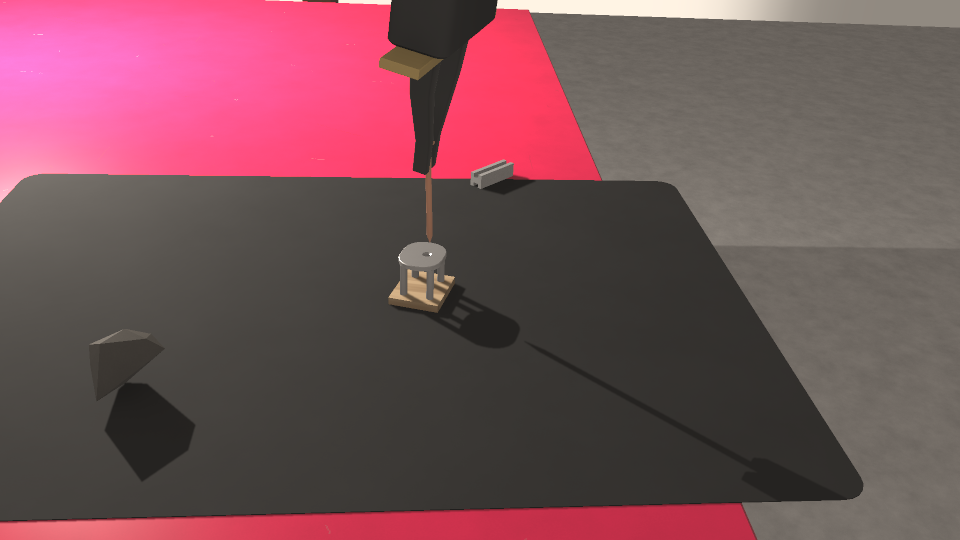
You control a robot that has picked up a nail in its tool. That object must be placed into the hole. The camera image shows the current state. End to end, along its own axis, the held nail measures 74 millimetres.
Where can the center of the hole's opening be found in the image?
[426, 254]
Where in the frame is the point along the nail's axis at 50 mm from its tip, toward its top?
[428, 175]
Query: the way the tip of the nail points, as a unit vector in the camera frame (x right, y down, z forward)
[-0.02, 0.83, 0.55]
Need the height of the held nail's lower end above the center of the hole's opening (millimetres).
7.8 mm
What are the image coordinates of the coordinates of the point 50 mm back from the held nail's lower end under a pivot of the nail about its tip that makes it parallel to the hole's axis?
[431, 173]
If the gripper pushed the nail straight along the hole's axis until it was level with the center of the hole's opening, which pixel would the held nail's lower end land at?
[429, 252]
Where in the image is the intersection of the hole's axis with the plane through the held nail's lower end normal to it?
[427, 244]
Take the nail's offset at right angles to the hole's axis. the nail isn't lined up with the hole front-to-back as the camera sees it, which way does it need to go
forward, toward the camera
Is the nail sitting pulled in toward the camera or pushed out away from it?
Pushed out away from the camera, 2.4 mm.
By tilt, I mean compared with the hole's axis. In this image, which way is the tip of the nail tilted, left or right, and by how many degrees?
Right, 1.8 degrees
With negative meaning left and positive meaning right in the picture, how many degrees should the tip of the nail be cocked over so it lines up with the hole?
-1.8°
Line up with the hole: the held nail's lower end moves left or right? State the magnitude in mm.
Left, 1.9 mm
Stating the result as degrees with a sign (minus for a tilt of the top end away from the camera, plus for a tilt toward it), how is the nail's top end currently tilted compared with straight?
+4.0°
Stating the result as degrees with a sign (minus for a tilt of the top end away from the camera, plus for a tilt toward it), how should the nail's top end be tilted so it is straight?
-4.0°
